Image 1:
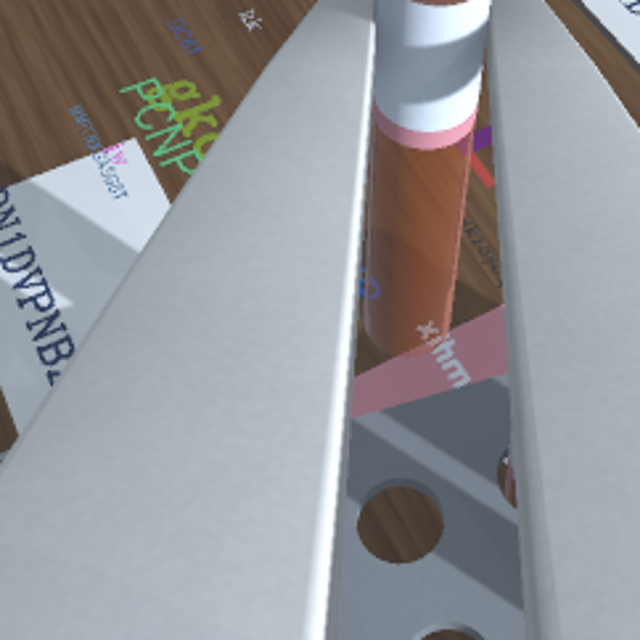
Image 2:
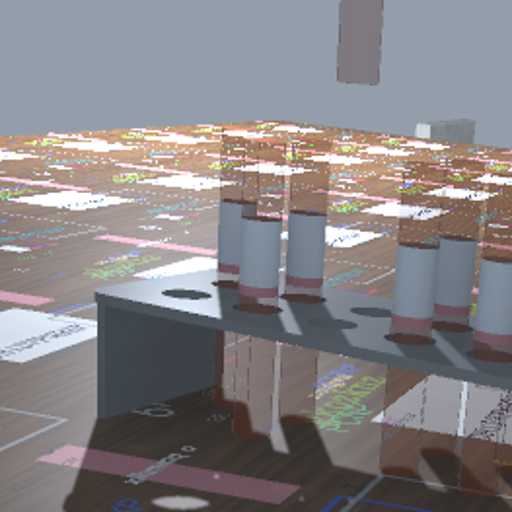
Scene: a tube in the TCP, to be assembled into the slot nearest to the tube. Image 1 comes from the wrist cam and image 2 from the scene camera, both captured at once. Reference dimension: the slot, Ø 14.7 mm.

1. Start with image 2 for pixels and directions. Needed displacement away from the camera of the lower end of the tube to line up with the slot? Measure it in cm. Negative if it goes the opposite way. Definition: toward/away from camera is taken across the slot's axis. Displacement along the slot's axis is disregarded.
-0.30

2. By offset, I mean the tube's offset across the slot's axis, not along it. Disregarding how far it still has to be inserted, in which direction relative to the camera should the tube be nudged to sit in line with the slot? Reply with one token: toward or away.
toward

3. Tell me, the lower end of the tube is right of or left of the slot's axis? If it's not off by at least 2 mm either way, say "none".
Right

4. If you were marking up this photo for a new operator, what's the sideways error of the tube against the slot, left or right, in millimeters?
Right, 2.5 mm
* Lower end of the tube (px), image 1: (406, 323)
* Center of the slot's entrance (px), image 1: (400, 519)
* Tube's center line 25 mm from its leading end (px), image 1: (416, 207)
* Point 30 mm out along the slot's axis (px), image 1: (401, 428)
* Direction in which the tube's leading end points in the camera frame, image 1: [-0.06, 0.72, 0.69]
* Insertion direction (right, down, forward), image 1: [-0.02, 0.73, 0.68]
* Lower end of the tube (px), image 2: (357, 84)
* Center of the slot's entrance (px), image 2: (332, 323)
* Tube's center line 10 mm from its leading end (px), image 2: (359, 44)
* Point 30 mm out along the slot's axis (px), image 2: (339, 215)
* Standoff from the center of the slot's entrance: 6.46 cm
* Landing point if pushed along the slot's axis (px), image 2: (341, 322)
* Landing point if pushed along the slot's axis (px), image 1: (403, 543)
